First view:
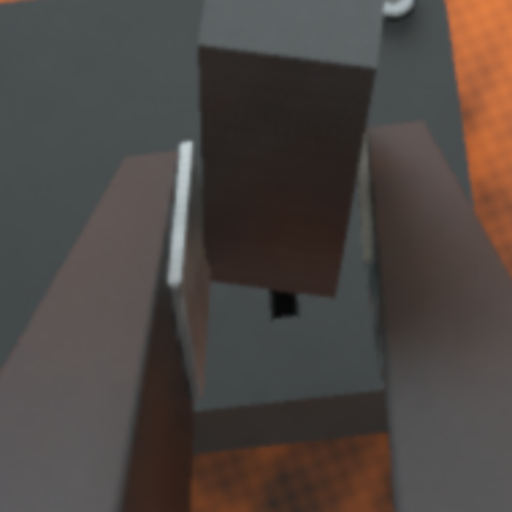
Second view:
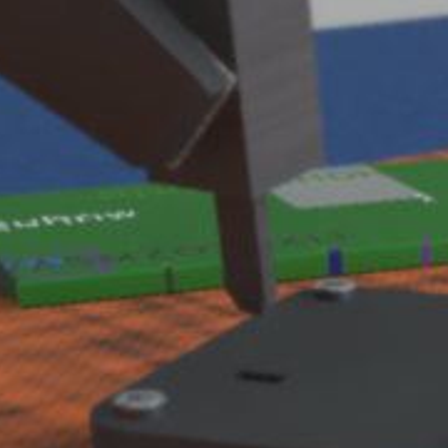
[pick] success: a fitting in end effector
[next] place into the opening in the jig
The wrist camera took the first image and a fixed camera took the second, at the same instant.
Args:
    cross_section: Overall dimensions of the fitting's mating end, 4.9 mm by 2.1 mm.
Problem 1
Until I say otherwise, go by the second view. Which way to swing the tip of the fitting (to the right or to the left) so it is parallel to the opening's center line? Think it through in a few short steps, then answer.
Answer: Tip at (254, 312)
20 mm back along its center line: (230, 113)
If it were straight, that would be at (243, 107)
The difference has a component of 13.3 px to the left
At about 10.59 px/mm, that's 13.3 / 10.59 = 1.3 mm
Its top leans asin(1.3 / 20) = 4° that way, so its tip points to the right
So: Left
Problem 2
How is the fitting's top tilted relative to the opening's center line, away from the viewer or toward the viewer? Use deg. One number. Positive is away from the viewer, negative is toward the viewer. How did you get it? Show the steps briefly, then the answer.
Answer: If it were straight, the fitting would be seen about 75° from end-on
It's seen about 69° from end-on
Its top leans 75 - 69 = 6° toward the viewer, so its tip points away from the viewer
So: -6
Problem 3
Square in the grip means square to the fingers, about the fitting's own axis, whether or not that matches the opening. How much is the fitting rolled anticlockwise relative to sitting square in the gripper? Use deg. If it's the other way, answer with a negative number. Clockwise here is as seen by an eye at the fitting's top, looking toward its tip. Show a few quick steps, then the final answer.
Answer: Across its tip, its midline runs from (243, 310) to (264, 314)
Square in the fingers, that would run from (242, 311) to (266, 313)
So it's rolled about 13° clockwise
So: -13
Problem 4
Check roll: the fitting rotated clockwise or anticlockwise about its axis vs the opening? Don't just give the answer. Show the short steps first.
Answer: Across its tip, its midline runs from (243, 310) to (264, 314)
Matched to the opening, that would run from (242, 311) to (266, 313)
So it's rolled about 13° clockwise
So: Clockwise
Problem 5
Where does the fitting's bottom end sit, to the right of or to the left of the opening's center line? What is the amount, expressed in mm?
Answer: 0.0 mm
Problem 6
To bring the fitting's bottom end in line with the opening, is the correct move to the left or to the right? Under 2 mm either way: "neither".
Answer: neither
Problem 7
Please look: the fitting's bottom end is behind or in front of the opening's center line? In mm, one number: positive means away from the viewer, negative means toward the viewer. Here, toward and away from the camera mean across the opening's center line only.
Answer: 0.0
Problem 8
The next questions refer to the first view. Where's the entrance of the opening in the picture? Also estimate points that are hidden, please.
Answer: (283, 291)
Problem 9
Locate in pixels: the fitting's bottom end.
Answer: (275, 271)
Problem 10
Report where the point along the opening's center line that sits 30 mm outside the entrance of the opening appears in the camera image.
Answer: (246, 188)
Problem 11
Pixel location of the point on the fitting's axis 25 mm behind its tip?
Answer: (282, 179)
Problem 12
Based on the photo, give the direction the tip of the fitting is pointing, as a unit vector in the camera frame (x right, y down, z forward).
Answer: [-0.03, 0.39, 0.92]
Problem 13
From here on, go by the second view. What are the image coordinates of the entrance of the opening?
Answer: (257, 376)
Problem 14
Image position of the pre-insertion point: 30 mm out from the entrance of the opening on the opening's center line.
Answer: (240, 71)
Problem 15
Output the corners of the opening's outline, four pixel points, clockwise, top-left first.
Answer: (229, 377), (239, 371), (285, 375), (275, 382)
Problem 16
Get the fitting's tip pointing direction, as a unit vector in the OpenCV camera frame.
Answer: [0.05, 0.86, 0.51]
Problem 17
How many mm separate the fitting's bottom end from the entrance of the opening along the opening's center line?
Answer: 6.7 mm
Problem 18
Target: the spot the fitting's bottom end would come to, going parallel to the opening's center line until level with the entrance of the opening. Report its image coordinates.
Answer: (257, 376)
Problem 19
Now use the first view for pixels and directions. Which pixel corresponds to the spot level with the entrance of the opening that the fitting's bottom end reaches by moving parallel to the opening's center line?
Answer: (282, 291)
